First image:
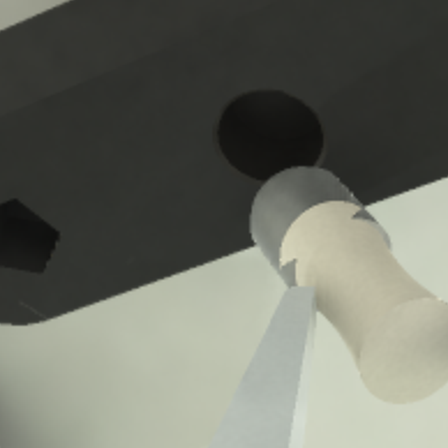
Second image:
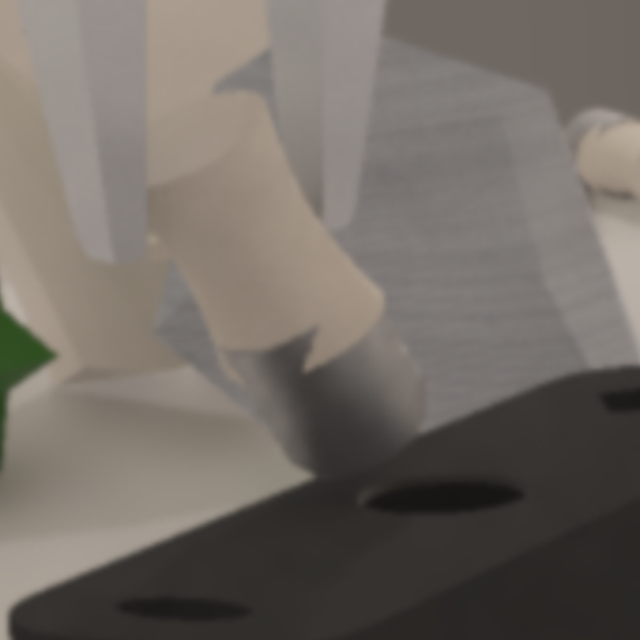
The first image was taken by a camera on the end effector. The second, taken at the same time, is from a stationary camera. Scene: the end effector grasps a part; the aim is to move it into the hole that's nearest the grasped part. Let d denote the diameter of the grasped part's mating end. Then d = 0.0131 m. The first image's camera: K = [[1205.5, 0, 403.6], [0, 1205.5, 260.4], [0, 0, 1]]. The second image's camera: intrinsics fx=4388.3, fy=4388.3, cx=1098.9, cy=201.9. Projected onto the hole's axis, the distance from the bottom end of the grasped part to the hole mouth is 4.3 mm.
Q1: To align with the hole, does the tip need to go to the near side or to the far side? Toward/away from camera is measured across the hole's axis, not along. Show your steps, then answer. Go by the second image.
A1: The second image: tip at [367, 437], hole at [444, 493]
The first image: tip at [291, 204], hole at [270, 140]
Let g be the gap along the axis, d the offset away from the second image's camera, and s the offset to the right in the second image
s ≈ -6.1 mm
In the second image it looks 5.1 mm out along the axis: 0.97 g + 0.23 d = 5.1
In the first image it looks 7.3 mm out along the axis: 0.53 g + 0.8 d - 0.29 s = 7.3
Solving: g = 4.3 mm, d = 4.1 mm
Answer: Near side
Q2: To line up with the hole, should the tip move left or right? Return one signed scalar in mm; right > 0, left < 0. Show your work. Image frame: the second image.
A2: Tip at [367, 437], hole at [444, 493]
Gap along the axis ≈ 4.3 mm
Pushed straight in, it lands at [370, 486]
Its miss has a component of 74.1 px left
Scale that way ≈ 12.14 px/mm
Offset = 74.1 / 12.14 = 6.1 mm
Answer: 6.1
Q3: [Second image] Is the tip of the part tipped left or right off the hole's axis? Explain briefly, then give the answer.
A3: Tip at [367, 437]
30 mm back along its center line: [191, 152]
If it were straight, that would be at [350, 81]
The difference has a component of 159.1 px left
At about 12.5 px/mm, that's 159.1 / 12.5 = 12.7 mm
Its rear end leans asin(12.7 / 30) = 25° that way, so its tip points right
Answer: Right
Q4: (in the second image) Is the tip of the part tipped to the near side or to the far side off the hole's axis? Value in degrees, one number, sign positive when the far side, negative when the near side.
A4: 17
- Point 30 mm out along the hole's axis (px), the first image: [237, 288]
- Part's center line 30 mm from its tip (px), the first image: [407, 345]
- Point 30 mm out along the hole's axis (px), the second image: [428, 136]
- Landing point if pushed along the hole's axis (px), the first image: [294, 186]
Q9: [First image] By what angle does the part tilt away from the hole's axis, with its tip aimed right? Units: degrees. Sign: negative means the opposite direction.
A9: -30
